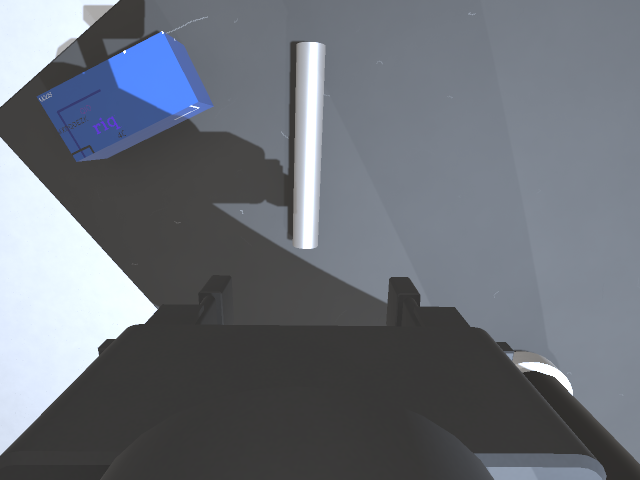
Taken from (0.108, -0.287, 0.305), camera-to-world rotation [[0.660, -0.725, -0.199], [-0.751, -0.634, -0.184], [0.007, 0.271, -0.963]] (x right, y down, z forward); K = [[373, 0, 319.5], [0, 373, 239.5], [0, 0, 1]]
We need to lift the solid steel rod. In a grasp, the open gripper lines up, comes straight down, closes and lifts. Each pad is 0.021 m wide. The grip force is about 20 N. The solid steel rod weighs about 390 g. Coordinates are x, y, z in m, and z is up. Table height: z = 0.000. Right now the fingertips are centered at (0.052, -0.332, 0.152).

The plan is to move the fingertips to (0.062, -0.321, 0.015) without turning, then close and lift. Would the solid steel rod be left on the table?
Yes.

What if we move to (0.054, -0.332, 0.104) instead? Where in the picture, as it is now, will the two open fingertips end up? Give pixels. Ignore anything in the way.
(254, 261) and (375, 262)

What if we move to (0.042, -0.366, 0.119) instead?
(284, 324) and (409, 325)
